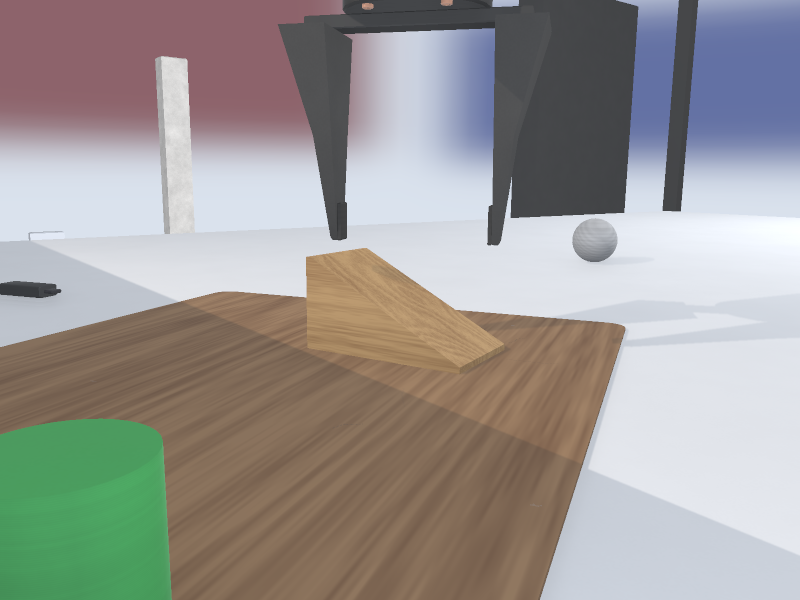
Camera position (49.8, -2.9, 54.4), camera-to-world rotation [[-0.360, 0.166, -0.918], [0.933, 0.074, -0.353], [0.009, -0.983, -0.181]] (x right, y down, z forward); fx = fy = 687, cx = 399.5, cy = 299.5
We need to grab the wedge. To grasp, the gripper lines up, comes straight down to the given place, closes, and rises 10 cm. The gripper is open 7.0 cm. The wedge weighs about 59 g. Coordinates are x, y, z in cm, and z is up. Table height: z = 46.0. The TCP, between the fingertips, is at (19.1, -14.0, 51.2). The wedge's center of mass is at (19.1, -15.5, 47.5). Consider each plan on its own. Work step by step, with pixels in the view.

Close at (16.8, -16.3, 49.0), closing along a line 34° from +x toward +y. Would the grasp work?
Open fingertips: (375, 268) and (403, 288)
Their height above the table: 3.0 cm
Way in: clear.
The fingers overlap it by 1.1 cm from their tips.
They meet a corner or a slope.
That's too steep for friction to hold.
Answer: No.

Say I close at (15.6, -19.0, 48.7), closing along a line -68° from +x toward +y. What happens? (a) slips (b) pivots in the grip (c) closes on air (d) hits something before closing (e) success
Open fingertips: (287, 278) and (413, 278)
Their height above the table: 2.7 cm
Way in: clear.
Between the pads: nothing. They close 0.5 cm to the side of it.
Answer: c
